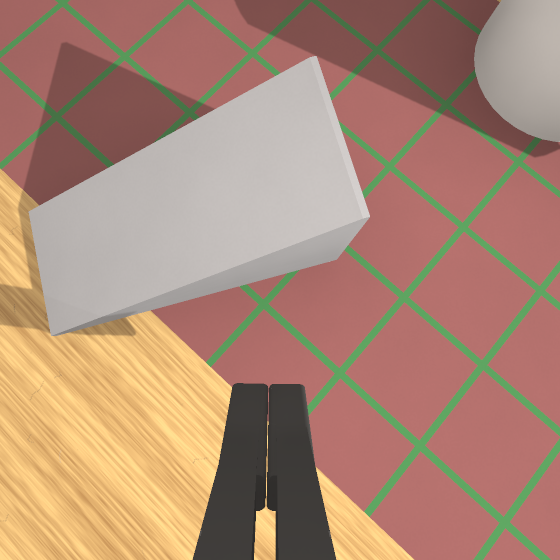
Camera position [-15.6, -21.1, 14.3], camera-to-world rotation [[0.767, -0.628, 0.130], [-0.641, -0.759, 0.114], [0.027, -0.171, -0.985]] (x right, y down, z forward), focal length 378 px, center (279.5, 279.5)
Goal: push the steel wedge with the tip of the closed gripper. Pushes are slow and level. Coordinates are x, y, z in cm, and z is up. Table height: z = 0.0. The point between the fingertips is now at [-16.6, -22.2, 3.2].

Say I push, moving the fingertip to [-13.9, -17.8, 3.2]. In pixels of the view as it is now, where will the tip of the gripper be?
[244, 223]

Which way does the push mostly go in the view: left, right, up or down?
up

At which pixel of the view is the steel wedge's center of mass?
[219, 211]

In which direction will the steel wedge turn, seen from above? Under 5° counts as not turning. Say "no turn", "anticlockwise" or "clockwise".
anticlockwise

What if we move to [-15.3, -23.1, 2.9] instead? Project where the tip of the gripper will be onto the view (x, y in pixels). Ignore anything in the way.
[320, 389]

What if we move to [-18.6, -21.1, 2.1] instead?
[193, 407]

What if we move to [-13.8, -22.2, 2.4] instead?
[338, 334]

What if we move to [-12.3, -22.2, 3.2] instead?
[379, 302]

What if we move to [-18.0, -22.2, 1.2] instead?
[235, 419]
